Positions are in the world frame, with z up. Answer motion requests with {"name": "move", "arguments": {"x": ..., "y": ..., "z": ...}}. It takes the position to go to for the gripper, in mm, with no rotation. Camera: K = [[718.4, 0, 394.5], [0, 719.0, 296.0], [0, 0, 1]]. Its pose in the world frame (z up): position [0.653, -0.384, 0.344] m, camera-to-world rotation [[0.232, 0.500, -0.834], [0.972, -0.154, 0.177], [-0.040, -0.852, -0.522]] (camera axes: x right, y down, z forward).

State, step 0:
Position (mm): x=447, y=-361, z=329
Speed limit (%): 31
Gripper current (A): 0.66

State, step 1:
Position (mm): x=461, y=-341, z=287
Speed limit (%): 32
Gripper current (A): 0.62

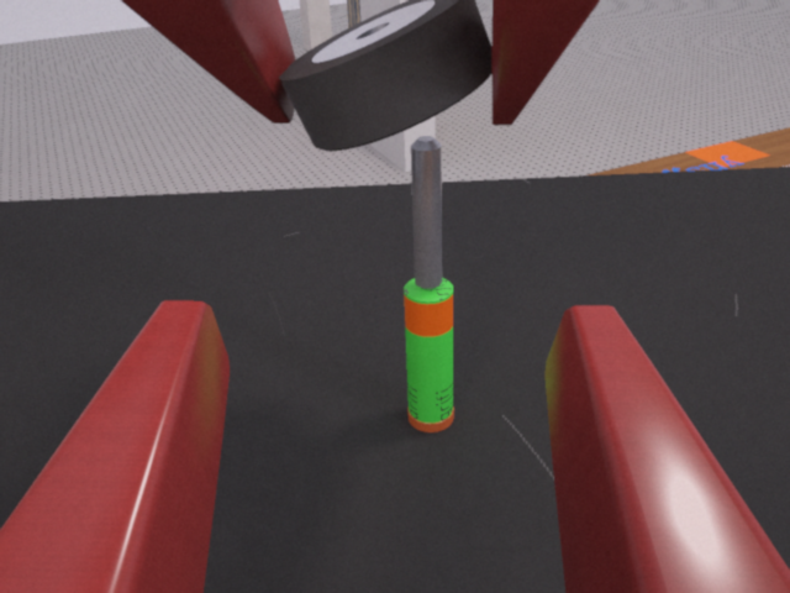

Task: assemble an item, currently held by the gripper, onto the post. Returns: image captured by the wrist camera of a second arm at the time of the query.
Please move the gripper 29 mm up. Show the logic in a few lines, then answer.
Now at x=461, y=-341, z=287
Move by x=0, y=0, z=29
x: 461 + 0 = 461
y: -341 + 0 = -341
z: 287 + 29 = 316
Final answer: {"name": "move", "arguments": {"x": 461, "y": -341, "z": 316}}
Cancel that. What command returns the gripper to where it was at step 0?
{"name": "move", "arguments": {"x": 447, "y": -361, "z": 329}}
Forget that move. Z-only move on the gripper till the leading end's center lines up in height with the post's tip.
{"name": "move", "arguments": {"x": 461, "y": -341, "z": 277}}
